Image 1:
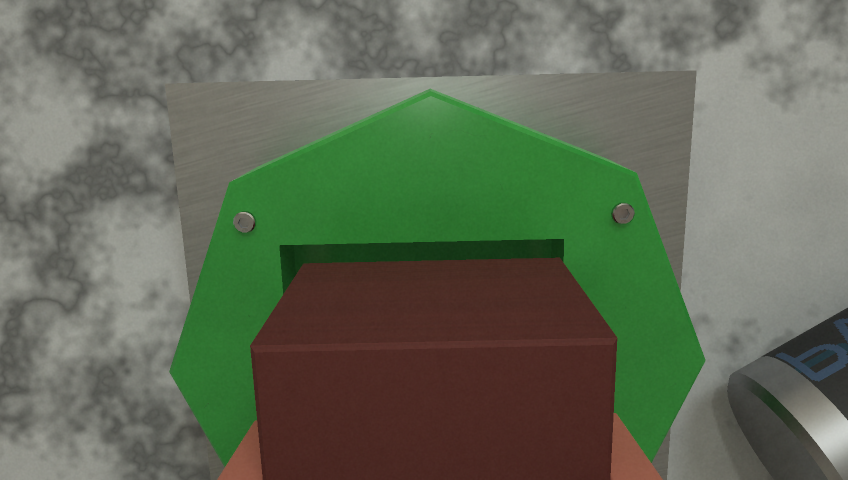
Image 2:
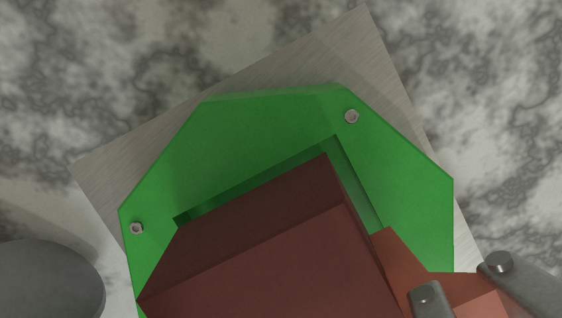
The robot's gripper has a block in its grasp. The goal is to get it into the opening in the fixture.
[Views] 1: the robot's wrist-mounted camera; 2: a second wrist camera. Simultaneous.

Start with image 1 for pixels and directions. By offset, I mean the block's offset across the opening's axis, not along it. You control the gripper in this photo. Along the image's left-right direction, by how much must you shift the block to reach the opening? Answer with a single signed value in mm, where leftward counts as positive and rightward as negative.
+2.0 mm
